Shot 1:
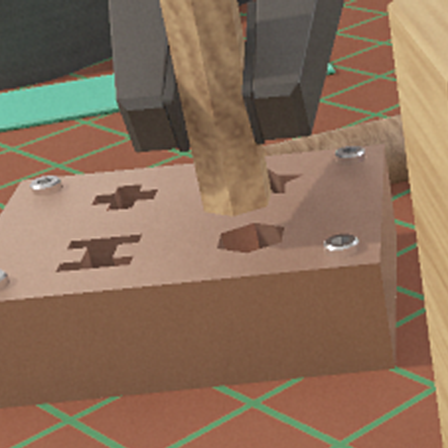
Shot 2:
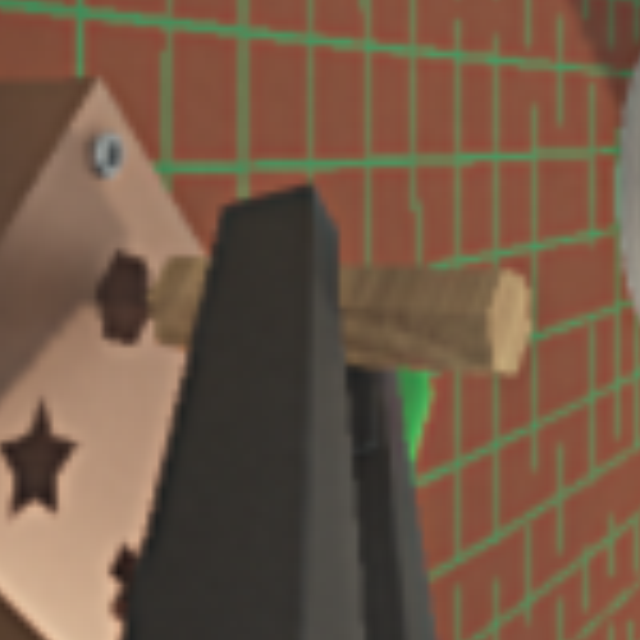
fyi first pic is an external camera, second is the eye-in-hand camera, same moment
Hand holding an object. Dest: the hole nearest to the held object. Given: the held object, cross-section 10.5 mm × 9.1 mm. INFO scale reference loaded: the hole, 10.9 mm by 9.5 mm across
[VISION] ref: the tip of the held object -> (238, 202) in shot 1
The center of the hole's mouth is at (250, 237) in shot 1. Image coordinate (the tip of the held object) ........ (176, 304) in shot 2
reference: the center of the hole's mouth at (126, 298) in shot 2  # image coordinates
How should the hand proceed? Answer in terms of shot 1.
Shift the object 1 mm right. Then push it straight in.
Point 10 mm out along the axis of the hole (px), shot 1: (237, 173)
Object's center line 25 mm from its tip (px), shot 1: (204, 26)
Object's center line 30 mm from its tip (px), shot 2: (446, 320)
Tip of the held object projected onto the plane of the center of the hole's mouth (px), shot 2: (130, 300)
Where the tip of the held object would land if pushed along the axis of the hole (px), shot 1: (245, 239)
